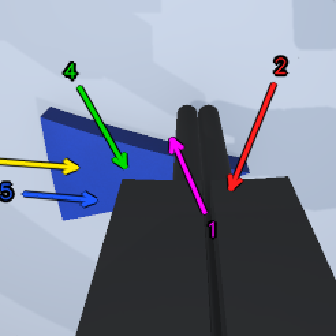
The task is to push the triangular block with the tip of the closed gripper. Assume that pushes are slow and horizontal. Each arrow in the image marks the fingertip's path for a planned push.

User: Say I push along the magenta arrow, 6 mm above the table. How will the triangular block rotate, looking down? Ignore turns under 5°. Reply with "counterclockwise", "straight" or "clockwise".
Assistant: counterclockwise
